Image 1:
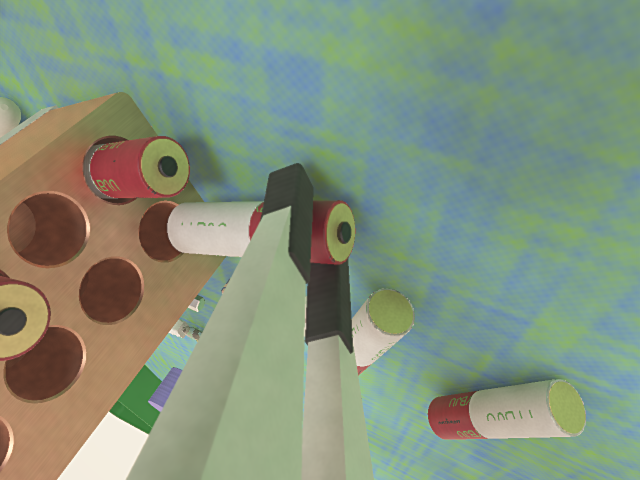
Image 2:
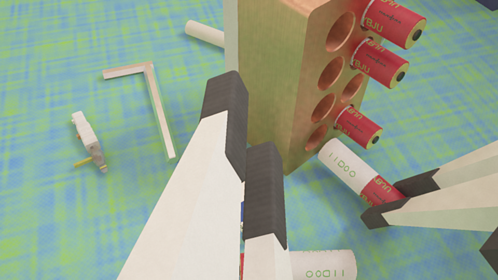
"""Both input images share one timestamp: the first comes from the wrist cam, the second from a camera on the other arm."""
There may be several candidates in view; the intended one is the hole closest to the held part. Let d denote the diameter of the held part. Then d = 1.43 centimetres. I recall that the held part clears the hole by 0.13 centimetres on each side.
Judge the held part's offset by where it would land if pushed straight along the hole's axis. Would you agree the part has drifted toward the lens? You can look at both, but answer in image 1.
No
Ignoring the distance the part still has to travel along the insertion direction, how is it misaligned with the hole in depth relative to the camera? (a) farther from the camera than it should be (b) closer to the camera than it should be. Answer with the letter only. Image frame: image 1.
a
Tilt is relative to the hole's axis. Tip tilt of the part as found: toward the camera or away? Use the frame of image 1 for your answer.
As found, the tip is tilted 3° toward the camera.
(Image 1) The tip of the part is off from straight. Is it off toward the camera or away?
toward
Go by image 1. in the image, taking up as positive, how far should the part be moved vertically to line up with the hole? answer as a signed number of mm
-1.5 mm
